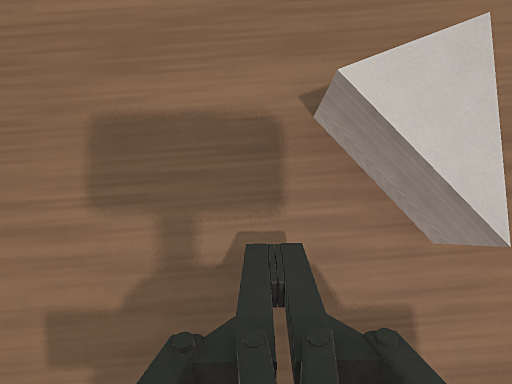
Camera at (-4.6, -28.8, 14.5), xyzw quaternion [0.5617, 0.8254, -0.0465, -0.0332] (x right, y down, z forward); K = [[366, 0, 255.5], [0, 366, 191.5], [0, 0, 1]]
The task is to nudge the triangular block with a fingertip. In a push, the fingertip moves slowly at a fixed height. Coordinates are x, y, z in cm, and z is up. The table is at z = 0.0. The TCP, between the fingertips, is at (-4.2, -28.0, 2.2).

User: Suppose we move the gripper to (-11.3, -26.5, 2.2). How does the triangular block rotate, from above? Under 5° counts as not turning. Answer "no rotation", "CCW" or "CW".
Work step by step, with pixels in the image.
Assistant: The push goes from (273, 255) to (386, 79).
In the image, it goes mostly up.
The center of mass is at (412, 128).
The push's line passes left of the center of mass.
Pushing up, left of the center of mass, turns it clockwise.
Answer: CW
